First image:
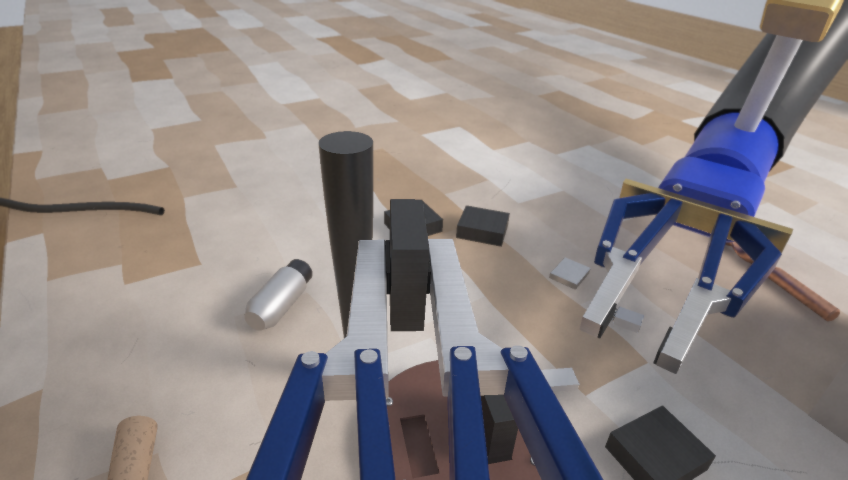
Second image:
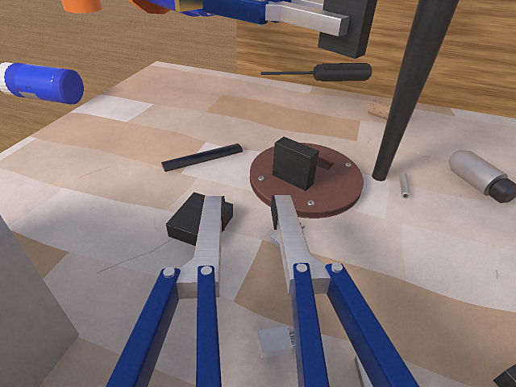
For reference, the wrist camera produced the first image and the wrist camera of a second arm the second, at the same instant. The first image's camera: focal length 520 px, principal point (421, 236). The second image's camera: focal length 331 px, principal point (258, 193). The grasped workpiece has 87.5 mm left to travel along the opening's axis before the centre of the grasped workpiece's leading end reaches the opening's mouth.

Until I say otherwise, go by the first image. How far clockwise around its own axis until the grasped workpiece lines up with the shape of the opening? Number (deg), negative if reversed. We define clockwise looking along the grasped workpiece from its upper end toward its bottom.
-8
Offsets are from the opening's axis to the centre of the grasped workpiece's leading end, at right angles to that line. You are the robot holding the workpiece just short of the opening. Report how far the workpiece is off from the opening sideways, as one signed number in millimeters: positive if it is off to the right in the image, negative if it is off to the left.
-8 mm
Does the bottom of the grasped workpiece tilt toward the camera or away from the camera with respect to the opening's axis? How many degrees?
0 degrees
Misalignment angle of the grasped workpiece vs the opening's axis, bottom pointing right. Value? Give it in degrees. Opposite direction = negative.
-1
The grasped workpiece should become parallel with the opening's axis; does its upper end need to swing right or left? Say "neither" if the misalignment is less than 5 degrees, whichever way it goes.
neither
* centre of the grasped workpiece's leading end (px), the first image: (405, 302)
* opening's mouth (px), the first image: (418, 444)
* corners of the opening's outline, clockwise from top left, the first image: (399, 418), (424, 414), (439, 473), (412, 478)
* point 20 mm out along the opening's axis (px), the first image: (420, 417)
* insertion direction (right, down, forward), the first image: [-0.03, 0.82, 0.57]
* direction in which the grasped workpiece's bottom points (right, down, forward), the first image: [-0.05, 0.83, 0.56]
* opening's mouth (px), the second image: (314, 159)
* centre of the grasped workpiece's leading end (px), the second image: (340, 51)
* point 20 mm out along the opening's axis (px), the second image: (318, 139)
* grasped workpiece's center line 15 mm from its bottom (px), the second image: (345, 27)
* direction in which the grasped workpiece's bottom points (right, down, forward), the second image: [-0.02, 0.75, 0.66]
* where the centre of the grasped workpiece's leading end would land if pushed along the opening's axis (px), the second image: (321, 157)
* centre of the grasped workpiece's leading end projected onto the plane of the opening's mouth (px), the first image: (402, 443)
